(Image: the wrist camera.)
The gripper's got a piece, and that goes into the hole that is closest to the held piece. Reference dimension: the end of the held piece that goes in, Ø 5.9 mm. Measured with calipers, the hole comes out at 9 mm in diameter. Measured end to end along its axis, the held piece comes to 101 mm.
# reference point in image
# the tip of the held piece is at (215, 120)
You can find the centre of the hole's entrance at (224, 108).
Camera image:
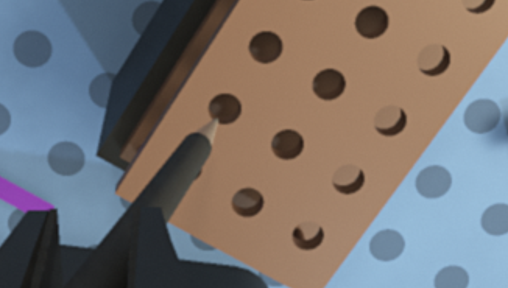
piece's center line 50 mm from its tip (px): (166, 189)
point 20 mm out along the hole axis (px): (231, 140)
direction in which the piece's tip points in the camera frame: [0.22, -0.07, 0.97]
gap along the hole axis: 16.9 mm
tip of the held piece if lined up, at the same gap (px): (230, 135)
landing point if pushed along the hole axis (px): (211, 95)

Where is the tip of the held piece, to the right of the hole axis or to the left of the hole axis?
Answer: left

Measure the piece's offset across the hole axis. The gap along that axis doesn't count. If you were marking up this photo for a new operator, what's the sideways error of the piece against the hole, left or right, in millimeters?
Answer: Left, 2.8 mm

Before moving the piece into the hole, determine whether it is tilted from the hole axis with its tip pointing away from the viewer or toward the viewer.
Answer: away

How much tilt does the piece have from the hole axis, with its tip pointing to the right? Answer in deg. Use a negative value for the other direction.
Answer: +12

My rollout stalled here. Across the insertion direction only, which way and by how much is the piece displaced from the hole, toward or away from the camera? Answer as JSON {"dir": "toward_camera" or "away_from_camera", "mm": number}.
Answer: {"dir": "toward_camera", "mm": 4.5}

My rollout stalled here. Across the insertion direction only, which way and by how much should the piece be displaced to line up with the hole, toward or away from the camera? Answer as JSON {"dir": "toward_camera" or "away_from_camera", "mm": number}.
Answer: {"dir": "away_from_camera", "mm": 4.5}
